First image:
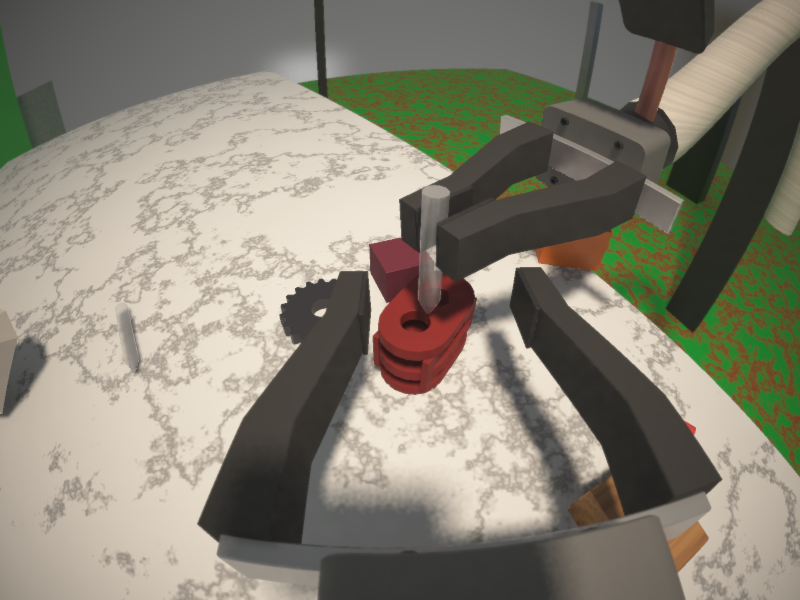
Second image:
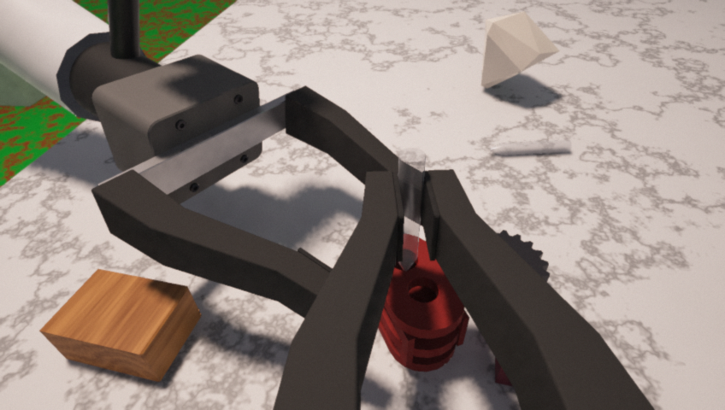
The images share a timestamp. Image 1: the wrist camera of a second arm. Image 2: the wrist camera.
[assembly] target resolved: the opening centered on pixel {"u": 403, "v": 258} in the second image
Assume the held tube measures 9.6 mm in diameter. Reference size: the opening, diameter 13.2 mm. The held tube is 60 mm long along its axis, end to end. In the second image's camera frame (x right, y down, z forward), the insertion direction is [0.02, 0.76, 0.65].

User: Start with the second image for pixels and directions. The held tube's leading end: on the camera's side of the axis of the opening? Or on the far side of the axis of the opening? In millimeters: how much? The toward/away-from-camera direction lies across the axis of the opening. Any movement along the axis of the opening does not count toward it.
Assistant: Camera's side, 7.0 mm
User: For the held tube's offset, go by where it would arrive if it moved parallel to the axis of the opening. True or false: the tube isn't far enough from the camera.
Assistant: True
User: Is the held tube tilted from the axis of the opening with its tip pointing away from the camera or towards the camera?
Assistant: Towards
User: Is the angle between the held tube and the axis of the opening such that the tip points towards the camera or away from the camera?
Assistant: Towards
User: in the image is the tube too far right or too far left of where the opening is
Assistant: too far right
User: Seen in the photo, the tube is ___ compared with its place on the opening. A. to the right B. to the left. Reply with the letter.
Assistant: A
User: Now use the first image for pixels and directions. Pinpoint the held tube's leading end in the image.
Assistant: (428, 312)
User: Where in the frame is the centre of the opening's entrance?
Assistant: (415, 320)
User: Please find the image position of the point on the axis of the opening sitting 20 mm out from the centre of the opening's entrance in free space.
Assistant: (417, 286)
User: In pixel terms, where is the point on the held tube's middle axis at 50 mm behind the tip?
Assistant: (434, 215)
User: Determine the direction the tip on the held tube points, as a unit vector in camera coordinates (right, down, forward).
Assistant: [0.00, 0.71, 0.70]
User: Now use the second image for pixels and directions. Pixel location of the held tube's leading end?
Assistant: (405, 269)
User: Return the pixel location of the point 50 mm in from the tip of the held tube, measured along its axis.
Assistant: (411, 176)
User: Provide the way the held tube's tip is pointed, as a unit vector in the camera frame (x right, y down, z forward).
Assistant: [0.02, 0.78, 0.63]
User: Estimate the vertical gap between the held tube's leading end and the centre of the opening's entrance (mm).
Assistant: 1.2 mm
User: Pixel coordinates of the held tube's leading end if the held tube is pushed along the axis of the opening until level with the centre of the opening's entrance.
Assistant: (405, 270)
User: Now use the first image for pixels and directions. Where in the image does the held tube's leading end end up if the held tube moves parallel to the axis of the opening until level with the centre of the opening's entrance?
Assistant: (427, 313)
